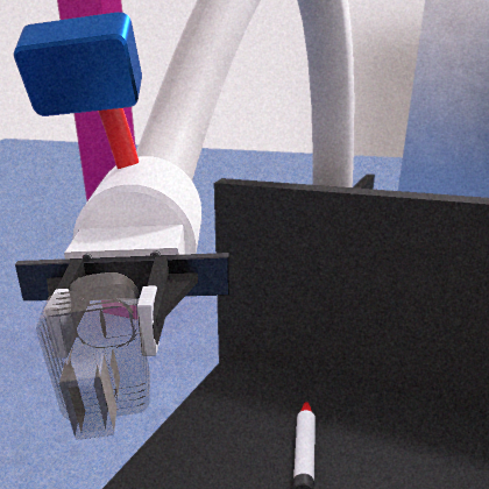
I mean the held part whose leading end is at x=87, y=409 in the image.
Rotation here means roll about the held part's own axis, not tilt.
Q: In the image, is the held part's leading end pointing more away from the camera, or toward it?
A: Toward

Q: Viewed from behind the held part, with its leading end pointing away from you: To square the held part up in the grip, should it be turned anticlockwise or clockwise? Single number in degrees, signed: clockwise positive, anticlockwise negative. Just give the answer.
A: -5
